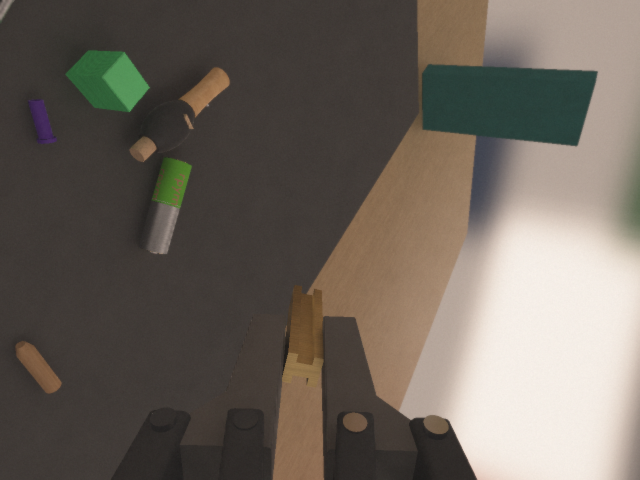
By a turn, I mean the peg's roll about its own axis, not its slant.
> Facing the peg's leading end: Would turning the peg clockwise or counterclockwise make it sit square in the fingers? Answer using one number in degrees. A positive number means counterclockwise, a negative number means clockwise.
-11

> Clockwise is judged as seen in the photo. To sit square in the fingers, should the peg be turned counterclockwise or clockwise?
Counterclockwise

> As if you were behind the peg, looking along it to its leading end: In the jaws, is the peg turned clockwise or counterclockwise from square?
Clockwise
